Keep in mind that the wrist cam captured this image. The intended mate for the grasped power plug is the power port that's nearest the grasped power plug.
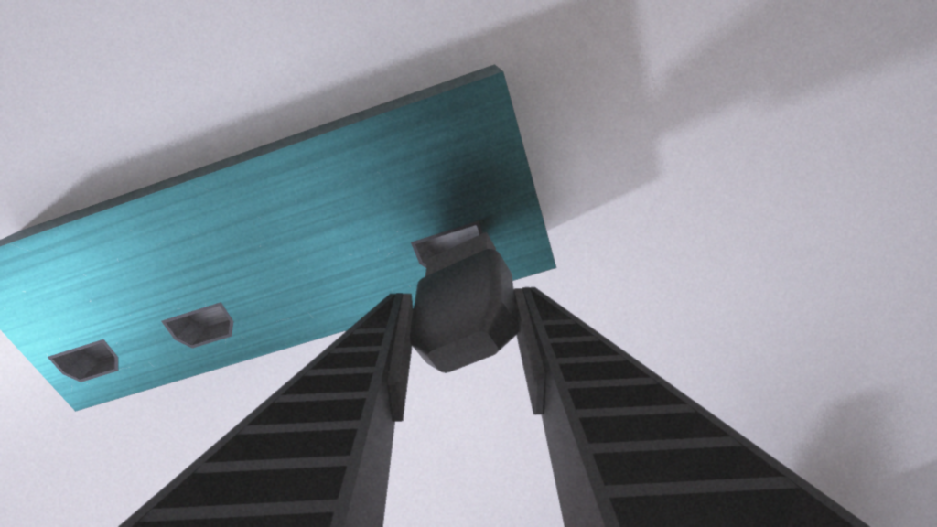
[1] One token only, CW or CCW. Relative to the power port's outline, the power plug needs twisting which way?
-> CW

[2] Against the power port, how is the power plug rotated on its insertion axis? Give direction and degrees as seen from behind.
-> Anticlockwise 10.6°

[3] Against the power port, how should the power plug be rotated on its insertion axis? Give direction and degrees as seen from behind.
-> Clockwise 10.6°

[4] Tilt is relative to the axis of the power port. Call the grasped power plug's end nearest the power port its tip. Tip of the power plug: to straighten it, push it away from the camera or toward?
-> Away

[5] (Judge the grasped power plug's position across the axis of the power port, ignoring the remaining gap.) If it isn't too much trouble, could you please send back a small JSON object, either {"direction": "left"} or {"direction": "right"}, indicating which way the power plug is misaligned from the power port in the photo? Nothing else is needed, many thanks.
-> {"direction": "right"}

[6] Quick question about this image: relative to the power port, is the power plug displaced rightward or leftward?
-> It's displaced rightward.

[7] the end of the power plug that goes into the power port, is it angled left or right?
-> right

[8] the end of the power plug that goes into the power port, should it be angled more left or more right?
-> left

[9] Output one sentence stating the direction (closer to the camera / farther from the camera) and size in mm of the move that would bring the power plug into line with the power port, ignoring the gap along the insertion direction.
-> Move it 1.2 mm farther from the camera.

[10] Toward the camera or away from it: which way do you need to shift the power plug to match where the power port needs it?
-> Away
